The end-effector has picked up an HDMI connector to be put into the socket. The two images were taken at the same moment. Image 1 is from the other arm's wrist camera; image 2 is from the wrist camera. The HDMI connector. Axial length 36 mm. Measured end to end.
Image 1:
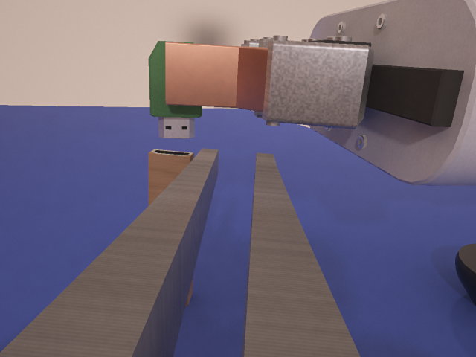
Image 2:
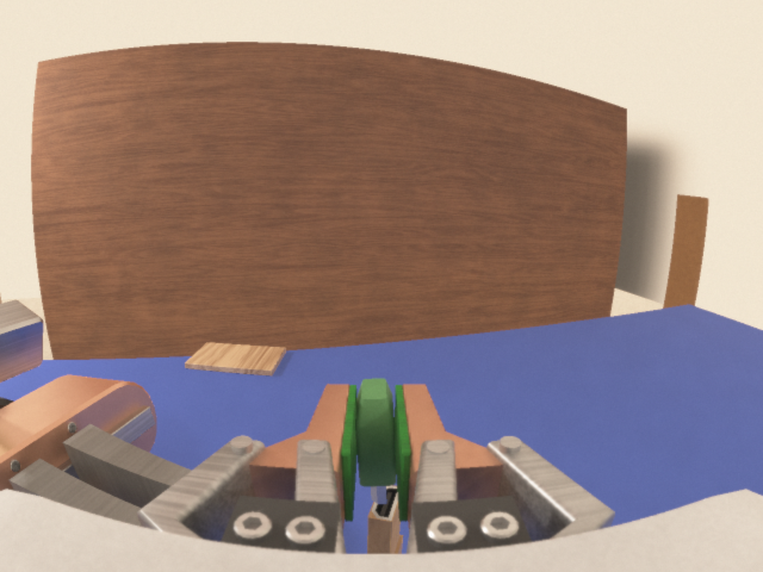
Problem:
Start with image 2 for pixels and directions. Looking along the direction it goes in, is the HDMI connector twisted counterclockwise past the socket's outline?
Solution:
Yes.
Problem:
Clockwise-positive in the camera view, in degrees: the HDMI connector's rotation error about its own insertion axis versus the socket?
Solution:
-14°
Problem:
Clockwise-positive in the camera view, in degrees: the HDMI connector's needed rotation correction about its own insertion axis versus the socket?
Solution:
14°
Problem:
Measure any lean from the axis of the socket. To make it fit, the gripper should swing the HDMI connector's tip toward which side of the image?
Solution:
Left
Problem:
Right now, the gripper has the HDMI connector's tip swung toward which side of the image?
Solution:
Right
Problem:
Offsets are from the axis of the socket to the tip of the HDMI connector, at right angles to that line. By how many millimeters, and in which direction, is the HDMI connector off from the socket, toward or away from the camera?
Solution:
2 mm toward the camera
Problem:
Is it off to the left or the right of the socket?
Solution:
left
